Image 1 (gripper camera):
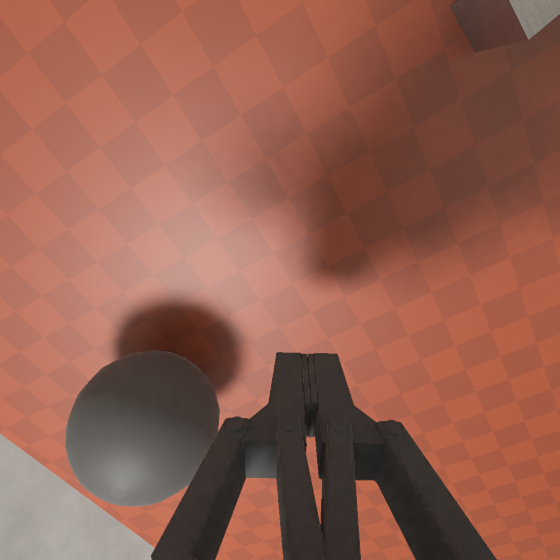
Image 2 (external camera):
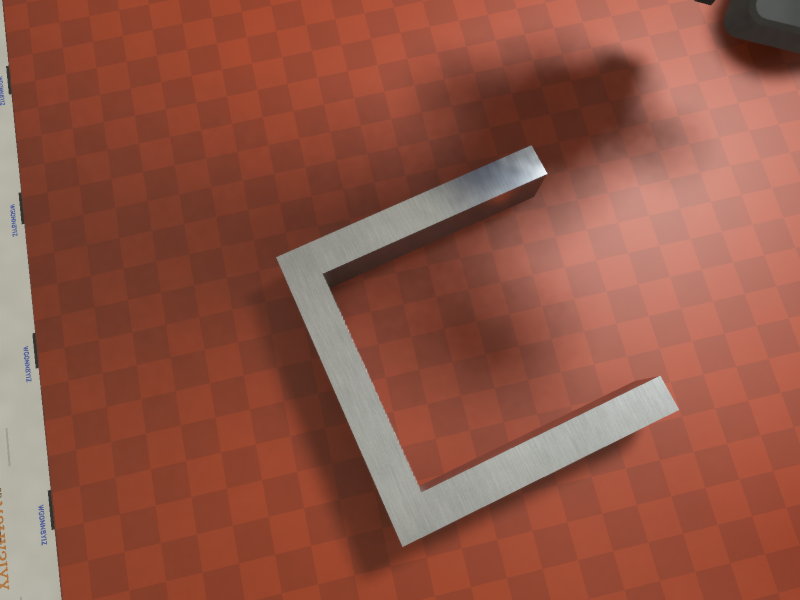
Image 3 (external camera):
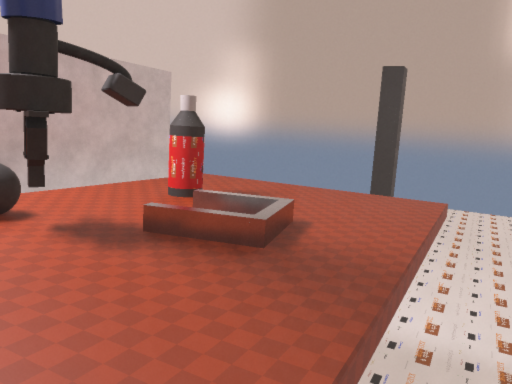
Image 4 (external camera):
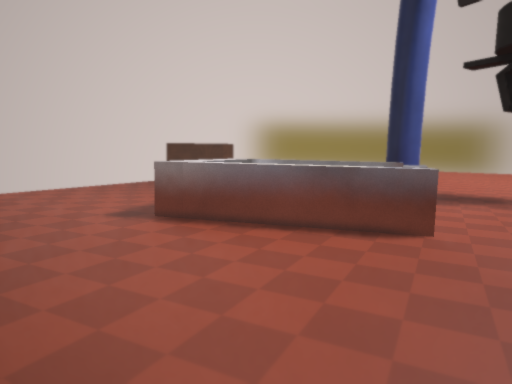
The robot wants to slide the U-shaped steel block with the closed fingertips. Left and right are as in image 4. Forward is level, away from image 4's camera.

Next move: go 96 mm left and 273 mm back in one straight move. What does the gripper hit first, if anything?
The bottle
